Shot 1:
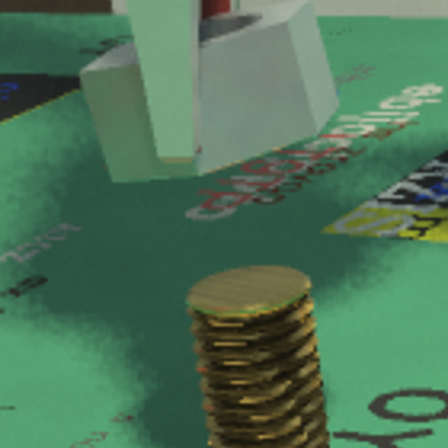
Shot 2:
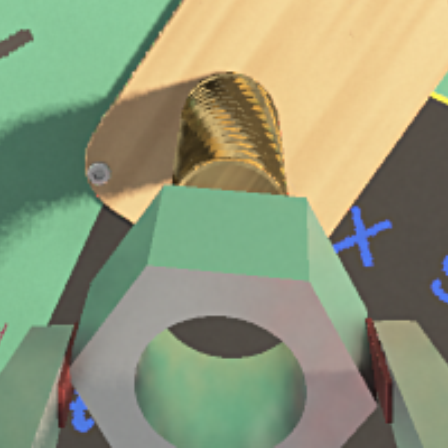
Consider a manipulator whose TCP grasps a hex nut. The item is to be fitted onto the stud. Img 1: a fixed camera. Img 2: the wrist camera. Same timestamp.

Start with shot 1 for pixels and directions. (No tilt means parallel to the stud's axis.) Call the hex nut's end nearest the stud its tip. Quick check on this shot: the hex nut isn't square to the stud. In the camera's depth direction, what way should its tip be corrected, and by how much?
Away from the camera, 5°
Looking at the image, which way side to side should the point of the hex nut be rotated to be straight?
Left
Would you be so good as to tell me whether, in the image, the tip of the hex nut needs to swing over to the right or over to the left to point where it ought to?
It needs to swing 8° over to the left.
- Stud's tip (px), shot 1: (247, 285)
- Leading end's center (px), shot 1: (228, 144)
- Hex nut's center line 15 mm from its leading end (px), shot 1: (200, 47)
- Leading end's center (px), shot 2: (227, 294)
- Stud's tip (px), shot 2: (228, 220)
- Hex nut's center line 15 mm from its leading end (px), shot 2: (220, 376)
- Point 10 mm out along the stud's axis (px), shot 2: (228, 250)
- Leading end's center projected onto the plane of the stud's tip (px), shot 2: (228, 219)
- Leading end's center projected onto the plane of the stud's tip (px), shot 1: (248, 285)
